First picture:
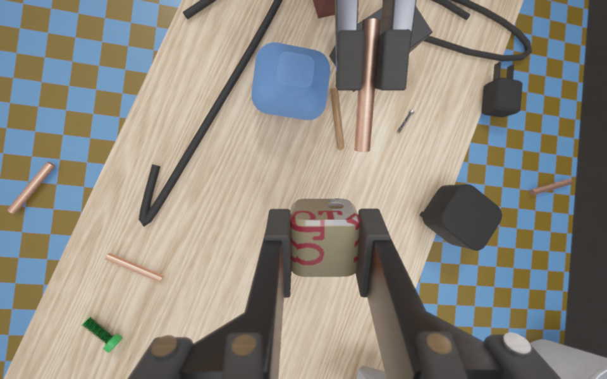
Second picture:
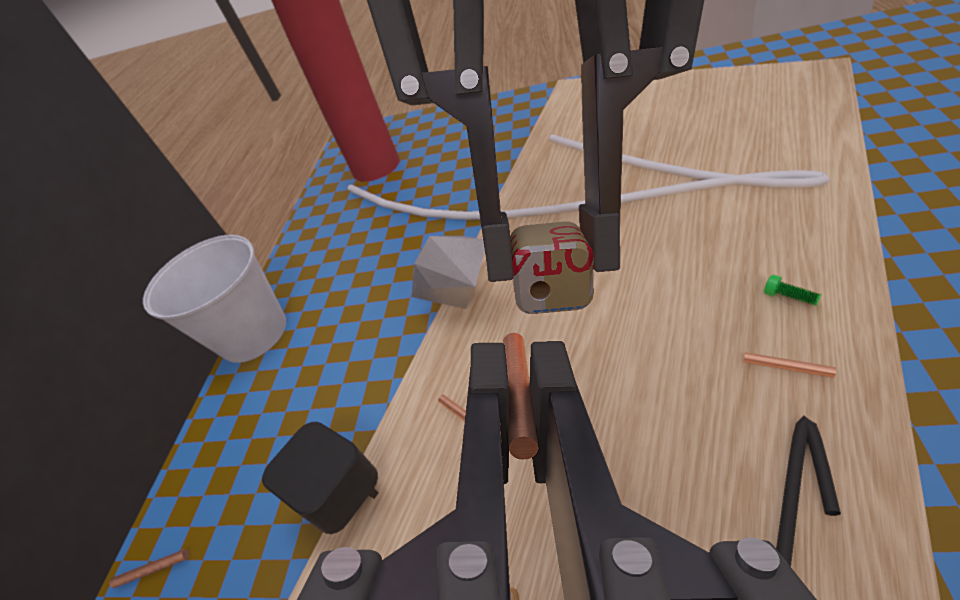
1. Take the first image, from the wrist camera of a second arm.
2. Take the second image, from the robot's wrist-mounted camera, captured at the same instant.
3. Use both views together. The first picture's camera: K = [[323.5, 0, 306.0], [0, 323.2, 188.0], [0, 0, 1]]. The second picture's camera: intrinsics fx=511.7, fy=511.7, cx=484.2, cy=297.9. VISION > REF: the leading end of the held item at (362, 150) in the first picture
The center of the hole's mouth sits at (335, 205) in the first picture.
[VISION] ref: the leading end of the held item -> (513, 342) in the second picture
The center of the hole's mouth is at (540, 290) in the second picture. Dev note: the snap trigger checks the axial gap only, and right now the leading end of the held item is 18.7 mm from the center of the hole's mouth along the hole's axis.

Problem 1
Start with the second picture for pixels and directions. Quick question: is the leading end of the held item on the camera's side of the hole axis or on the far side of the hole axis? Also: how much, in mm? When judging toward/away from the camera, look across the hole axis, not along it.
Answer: far side, 4 mm
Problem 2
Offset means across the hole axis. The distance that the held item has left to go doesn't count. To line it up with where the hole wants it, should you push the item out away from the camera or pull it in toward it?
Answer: Pull in
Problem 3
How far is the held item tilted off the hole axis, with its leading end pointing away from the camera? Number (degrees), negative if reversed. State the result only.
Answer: 1
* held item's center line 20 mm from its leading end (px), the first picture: (366, 90)
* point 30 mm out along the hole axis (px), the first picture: (338, 119)
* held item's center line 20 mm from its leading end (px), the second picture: (517, 385)
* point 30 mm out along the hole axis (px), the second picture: (553, 343)
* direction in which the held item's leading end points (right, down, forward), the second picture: [0.00, -0.41, 0.91]
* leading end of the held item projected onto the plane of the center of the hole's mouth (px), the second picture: (509, 309)
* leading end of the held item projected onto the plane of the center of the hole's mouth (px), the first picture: (359, 199)
